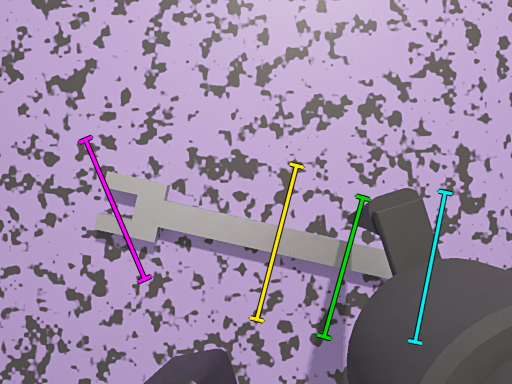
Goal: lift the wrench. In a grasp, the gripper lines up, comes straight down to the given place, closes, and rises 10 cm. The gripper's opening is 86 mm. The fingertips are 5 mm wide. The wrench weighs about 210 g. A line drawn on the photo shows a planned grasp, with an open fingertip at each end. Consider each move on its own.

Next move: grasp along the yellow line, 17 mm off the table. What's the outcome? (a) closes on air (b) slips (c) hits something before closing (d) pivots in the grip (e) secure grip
a

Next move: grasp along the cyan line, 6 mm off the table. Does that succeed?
No.

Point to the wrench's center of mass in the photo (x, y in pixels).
[243, 231]
